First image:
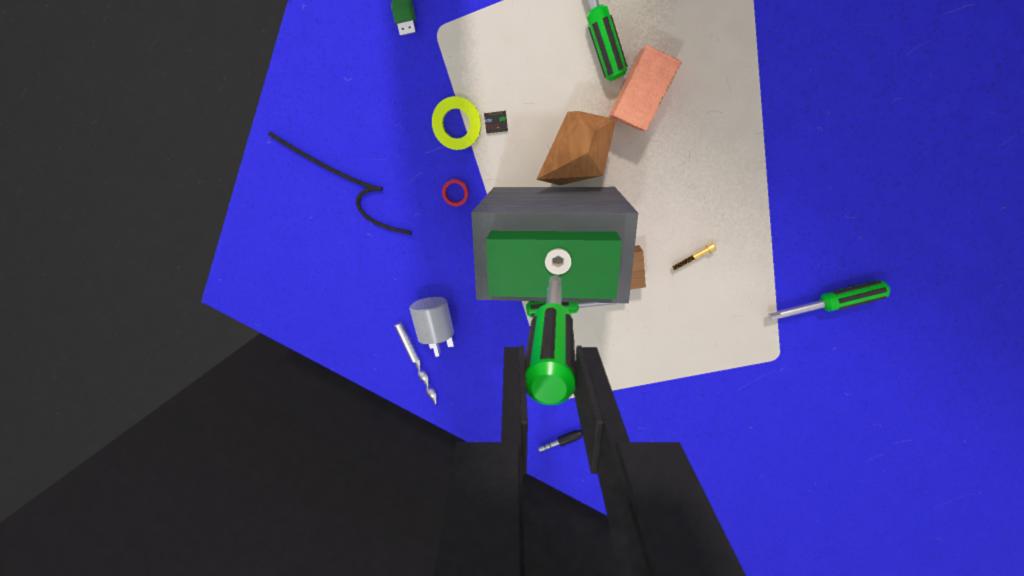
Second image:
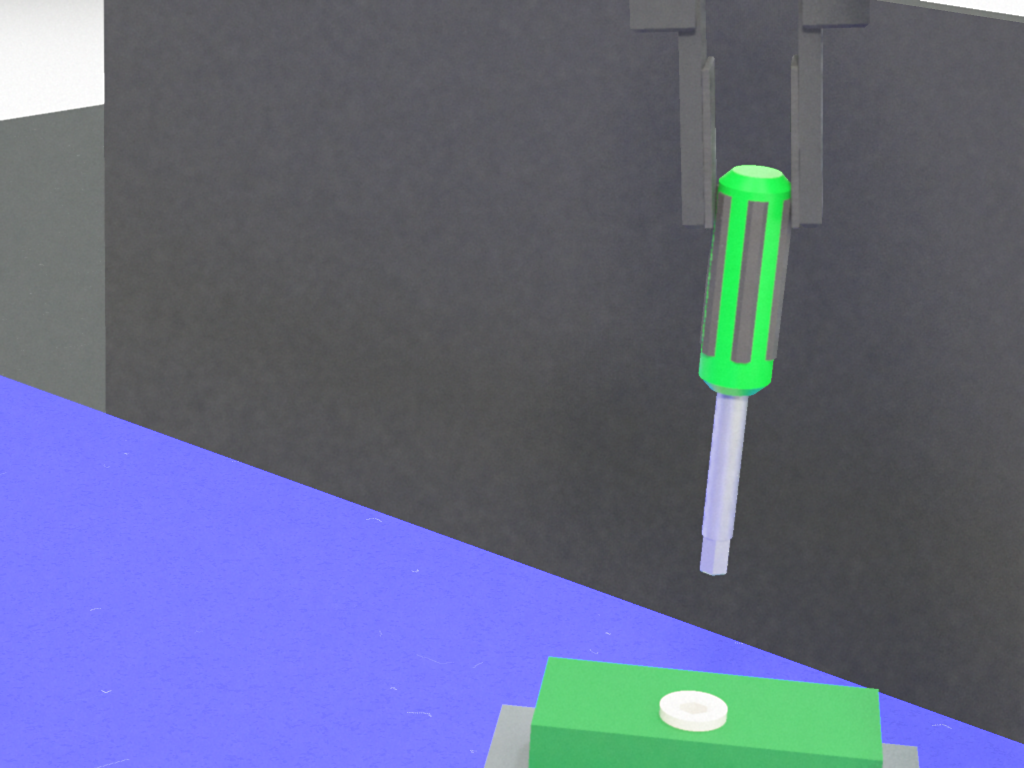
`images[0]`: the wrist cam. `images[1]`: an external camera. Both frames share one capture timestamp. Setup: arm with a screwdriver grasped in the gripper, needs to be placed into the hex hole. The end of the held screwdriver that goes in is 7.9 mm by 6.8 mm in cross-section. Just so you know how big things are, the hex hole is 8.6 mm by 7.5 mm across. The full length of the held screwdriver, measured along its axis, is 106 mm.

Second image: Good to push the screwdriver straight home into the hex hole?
Not yet. Shift the screwdriver 0.21 cm left and 0.24 cm farther from the camera. Then guide it straight in.
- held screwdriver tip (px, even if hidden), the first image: (555, 280)
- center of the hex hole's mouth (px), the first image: (558, 262)
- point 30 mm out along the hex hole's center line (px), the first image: (558, 278)
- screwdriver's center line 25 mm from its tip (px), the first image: (554, 297)
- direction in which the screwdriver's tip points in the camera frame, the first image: [0.12, -0.37, 0.92]
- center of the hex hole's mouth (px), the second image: (693, 706)
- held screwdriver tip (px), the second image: (713, 570)
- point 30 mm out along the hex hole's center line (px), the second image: (702, 601)
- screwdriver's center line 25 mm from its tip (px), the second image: (723, 480)
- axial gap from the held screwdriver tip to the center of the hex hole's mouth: 4.01 cm
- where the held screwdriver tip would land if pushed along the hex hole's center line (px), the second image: (701, 711)
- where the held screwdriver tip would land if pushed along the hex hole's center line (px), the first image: (555, 258)

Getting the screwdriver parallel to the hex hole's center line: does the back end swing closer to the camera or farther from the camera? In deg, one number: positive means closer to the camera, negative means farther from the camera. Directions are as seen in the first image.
-1
